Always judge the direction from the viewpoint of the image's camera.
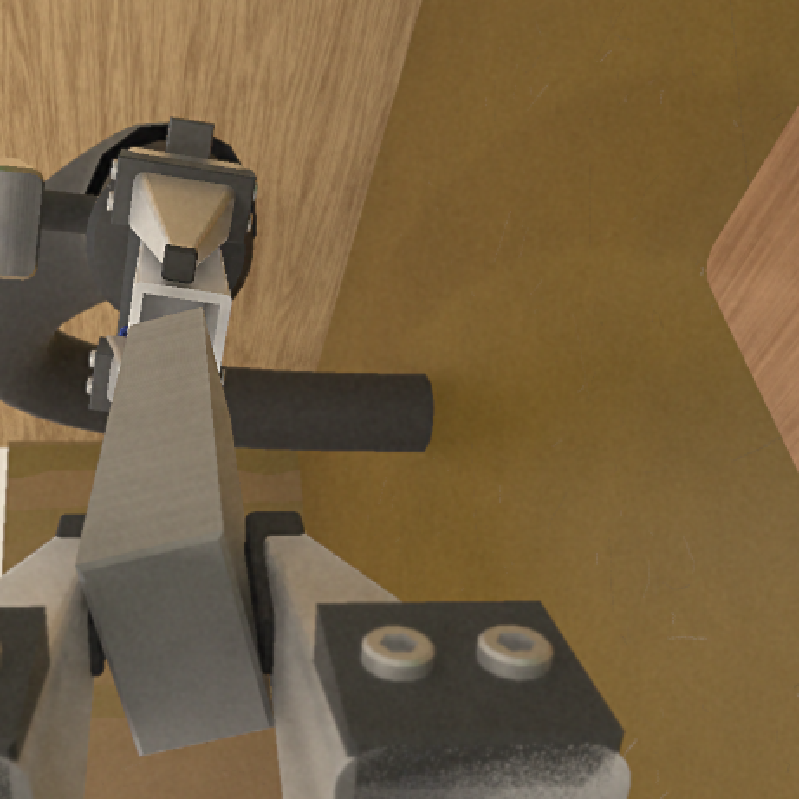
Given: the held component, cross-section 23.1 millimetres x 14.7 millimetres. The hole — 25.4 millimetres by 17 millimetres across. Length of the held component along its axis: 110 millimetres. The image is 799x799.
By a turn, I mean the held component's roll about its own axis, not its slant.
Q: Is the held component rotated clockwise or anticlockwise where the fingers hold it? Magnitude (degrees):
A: 14° anticlockwise
